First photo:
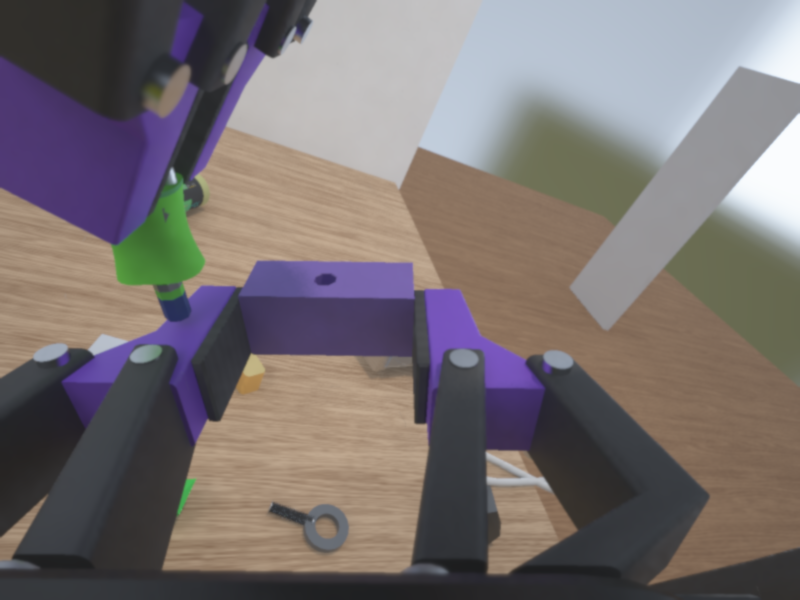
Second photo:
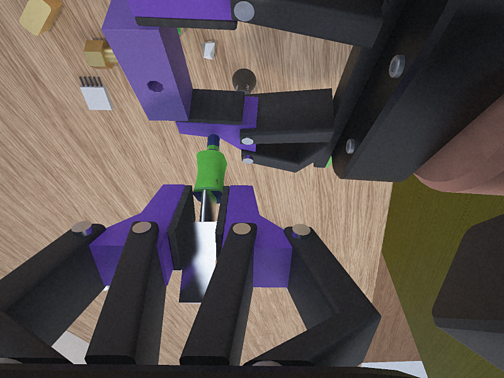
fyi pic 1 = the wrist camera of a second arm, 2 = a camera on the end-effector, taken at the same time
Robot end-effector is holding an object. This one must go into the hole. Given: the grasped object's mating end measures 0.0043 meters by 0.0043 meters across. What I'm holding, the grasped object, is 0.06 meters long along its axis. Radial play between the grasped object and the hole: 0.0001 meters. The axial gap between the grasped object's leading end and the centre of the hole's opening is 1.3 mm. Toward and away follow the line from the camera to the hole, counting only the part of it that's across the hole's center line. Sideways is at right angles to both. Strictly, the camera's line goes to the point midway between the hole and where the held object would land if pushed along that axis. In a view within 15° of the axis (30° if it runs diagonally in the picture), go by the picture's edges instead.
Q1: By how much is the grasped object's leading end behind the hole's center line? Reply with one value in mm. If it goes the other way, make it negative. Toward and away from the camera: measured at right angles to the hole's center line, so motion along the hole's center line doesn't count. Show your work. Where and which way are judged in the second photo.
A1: The second photo: leading end at [213, 137], hole at [155, 87]
The first photo: leading end at [178, 315], hole at [325, 279]
Let g be the gap along the axis, d the offset away from the second photo's camera, and s the offset to the right in the second photo
s ≈ 21.6 mm
In the second photo it looks 11.7 mm out along the axis: 0.75 g + 0.65 d - 0.1 s = 11.7
In the first photo it looks -27.3 mm across the axis (right is positive): -0.89 d - 0.46 s = -27.3
Solving: g = 1.6 mm, d = 19.5 mm
=> +19.5
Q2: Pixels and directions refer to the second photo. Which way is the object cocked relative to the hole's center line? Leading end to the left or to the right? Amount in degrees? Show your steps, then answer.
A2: Leading end at [213, 137]
50 mm back along its center line: [204, 269]
If it were straight, that would be at [203, 269]
The difference has a component of 0.8 px to the right
At about 3.17 px/mm, that's 0.8 / 3.17 = 0.3 mm
Its back end leans asin(0.3 / 50) = 0° that way
=> 0°
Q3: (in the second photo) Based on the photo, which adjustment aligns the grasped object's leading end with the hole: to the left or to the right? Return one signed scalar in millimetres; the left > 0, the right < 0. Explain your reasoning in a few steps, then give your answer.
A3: Leading end at [213, 137], hole at [155, 87]
Gap along the axis ≈ 1.3 mm
Pushed straight in, it lands at [214, 134]
Its miss has a component of 63.5 px to the right
Scale that way ≈ 2.94 px/mm
Offset = 63.5 / 2.94 = 21.6 mm
=> +21.6
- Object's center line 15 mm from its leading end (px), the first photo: [153, 243]
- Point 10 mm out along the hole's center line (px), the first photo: [321, 237]
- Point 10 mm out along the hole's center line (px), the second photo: [150, 112]
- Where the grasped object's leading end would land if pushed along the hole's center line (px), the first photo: [180, 320]
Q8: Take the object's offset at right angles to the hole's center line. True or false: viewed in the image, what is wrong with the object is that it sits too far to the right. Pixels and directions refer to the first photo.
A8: False
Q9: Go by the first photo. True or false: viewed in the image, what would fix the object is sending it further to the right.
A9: True
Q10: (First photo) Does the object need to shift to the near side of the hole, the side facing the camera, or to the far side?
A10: far
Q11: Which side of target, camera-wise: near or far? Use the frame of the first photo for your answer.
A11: Near.
